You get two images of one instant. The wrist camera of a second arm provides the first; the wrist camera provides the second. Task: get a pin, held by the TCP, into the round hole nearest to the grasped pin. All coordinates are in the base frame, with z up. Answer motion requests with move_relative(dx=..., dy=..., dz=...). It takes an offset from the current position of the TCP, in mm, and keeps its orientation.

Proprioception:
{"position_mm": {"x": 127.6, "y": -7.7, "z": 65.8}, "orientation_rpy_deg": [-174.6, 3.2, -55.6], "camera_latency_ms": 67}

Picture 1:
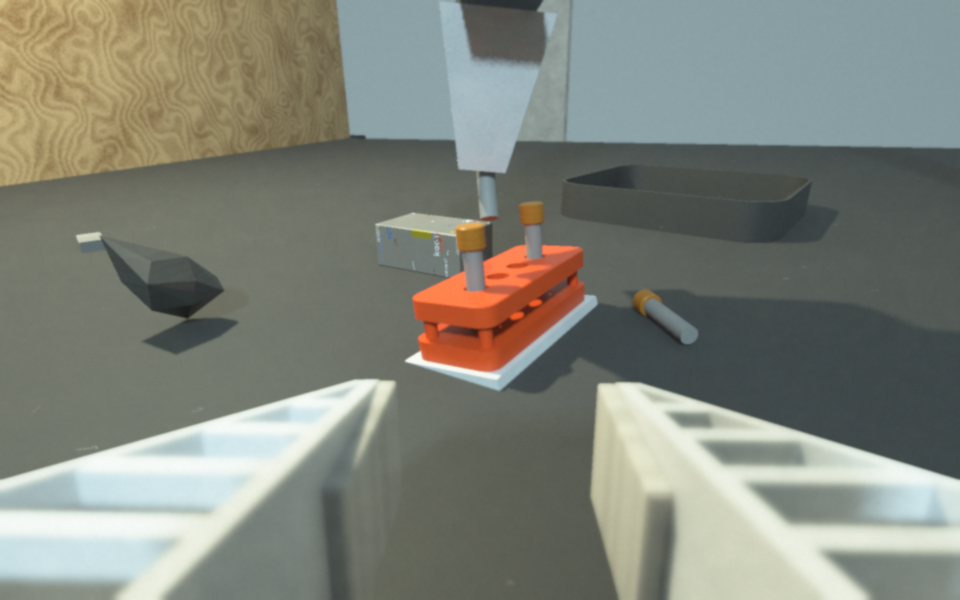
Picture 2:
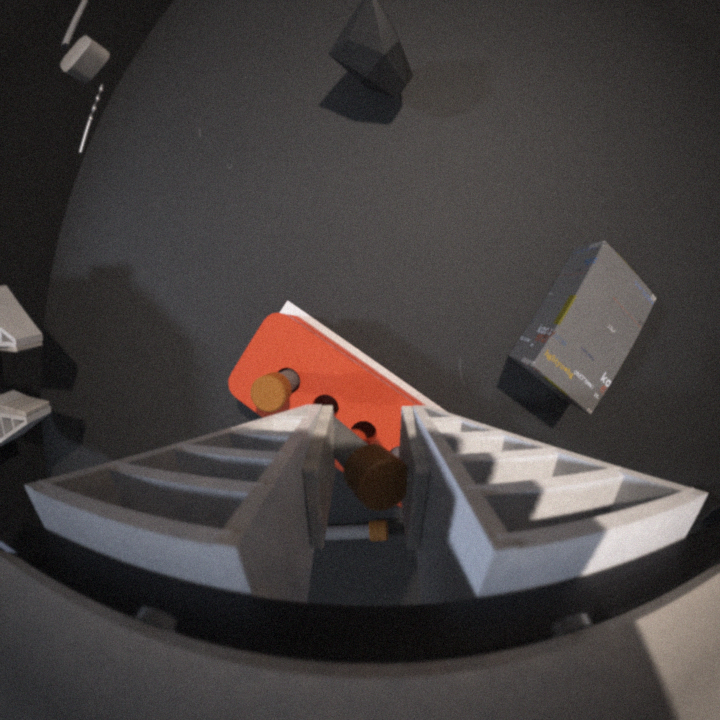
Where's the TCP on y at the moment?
-7.7 mm
